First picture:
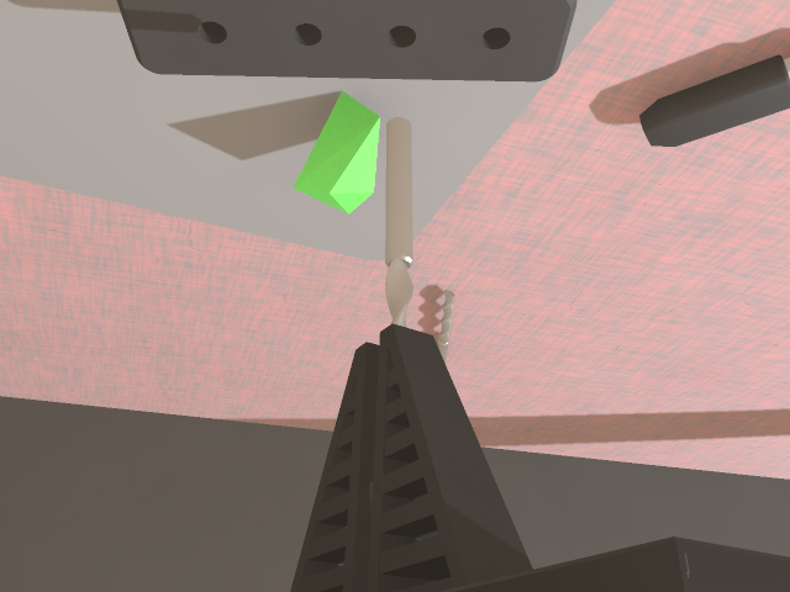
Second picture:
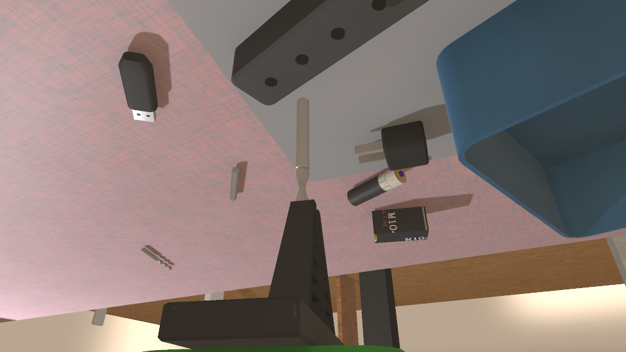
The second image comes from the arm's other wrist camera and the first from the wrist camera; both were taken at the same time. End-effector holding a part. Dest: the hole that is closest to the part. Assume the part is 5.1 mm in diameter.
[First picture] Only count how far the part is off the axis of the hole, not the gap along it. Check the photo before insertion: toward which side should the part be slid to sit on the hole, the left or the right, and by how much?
The right, 1 mm
